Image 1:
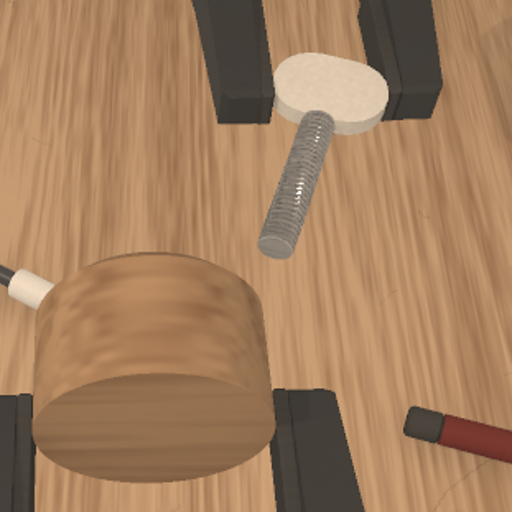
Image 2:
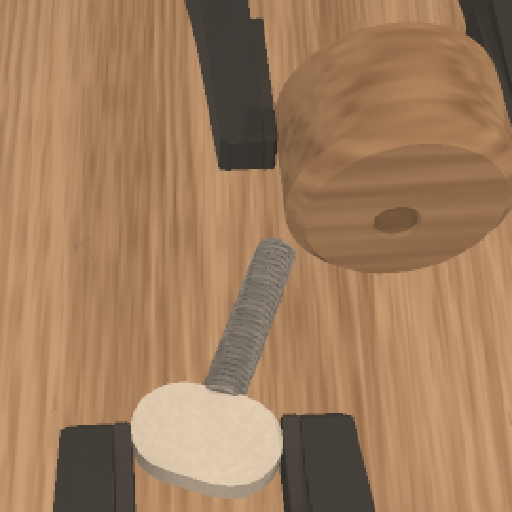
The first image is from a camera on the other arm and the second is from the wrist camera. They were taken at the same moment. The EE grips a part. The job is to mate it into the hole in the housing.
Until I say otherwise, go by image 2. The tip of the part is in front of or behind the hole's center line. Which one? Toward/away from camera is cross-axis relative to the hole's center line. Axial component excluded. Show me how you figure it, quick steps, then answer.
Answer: Image 2: tip at (276, 251), hole at (396, 222)
Image 1: tip at (274, 248), hole at (153, 317)
Let g be the gap along the axis, d the offset away from image 2's camera, and s the offset to the right in image 2
s ≈ -14.8 mm
In image 2 it looks 0.3 mm out along the axis: 0.79 g + 0.61 d + 0.04 s = 0.3
In image 1 it looks 8.2 mm out along the axis: 0.83 g - 0.53 d + 0.13 s = 8.2
Solving: g = 7.2 mm, d = -7.8 mm
Answer: in front
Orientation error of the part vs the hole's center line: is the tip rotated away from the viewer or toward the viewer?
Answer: away
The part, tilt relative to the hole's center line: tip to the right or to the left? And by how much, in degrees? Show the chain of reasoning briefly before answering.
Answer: Tip at (276, 251)
30 mm back along its center line: (200, 454)
If it were straight, that would be at (302, 474)
The difference has a component of 95.7 px to the left
At about 9.4 px/mm, that's 95.7 / 9.4 = 10.2 mm
Its rear end leans asin(10.2 / 30) = 20° that way, so its tip points to the right
Answer: 20° right
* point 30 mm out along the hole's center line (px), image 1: (145, 148)
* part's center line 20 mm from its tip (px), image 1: (313, 136)
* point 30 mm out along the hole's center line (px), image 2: (436, 430)
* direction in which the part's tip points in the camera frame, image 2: [0.35, -0.78, 0.52]
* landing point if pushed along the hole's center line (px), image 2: (271, 205)
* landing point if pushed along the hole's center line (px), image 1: (280, 293)
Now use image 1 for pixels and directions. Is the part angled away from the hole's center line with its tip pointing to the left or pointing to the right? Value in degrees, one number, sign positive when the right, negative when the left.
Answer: -21
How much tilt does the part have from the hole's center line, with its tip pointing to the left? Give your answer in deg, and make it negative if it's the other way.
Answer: 21
